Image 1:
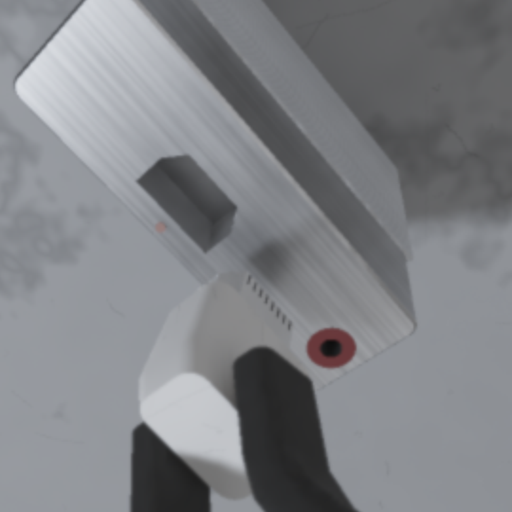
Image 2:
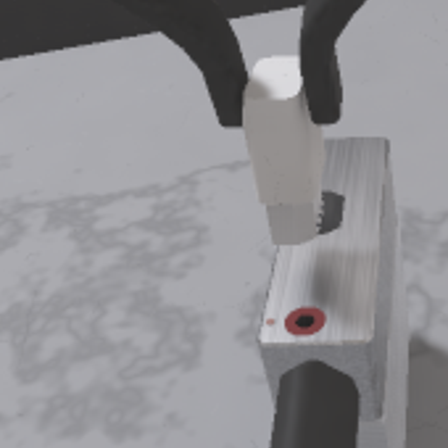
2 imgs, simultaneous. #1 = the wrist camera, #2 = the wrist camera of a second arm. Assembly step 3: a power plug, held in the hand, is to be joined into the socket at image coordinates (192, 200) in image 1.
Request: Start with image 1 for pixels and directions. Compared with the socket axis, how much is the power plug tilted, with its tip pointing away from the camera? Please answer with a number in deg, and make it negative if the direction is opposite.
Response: +3
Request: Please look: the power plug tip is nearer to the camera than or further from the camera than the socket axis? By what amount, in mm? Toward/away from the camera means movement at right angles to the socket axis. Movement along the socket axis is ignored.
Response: further, 13.5 mm
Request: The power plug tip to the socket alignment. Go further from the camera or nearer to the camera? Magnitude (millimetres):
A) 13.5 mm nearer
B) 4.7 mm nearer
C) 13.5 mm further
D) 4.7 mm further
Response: A
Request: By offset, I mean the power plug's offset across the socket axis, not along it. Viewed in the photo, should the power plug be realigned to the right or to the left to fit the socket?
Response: Left
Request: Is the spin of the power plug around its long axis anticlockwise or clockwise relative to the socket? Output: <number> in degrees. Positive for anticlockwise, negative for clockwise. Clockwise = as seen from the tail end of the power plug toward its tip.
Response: 0
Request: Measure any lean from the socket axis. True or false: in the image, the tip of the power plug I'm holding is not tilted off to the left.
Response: True
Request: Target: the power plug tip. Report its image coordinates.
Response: x=248, y=313
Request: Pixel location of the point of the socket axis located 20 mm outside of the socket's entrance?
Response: x=175, y=248
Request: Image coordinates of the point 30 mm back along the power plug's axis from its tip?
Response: x=223, y=402
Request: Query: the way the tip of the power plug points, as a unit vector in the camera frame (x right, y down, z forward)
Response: [0.23, -0.54, 0.81]
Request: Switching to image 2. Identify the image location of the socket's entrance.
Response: x=323, y=212
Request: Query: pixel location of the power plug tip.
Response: x=300, y=223
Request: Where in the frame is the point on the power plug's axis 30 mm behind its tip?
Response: x=282, y=115
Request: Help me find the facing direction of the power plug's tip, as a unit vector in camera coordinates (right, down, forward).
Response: [0.04, 0.81, 0.58]
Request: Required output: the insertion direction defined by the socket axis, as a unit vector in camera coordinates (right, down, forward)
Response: [0.04, 0.76, 0.65]
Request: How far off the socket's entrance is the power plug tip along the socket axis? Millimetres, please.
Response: 12.4 mm
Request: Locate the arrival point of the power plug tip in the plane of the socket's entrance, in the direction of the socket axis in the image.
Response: x=307, y=261
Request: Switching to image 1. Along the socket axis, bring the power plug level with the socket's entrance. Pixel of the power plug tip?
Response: x=253, y=280
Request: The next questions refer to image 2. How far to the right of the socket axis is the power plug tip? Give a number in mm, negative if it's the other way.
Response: -6.4
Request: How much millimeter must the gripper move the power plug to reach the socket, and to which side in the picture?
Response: 6.4 mm to the right
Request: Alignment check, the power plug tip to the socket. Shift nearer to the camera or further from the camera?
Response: further
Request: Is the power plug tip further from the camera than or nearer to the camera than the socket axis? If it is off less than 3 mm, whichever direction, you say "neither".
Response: nearer
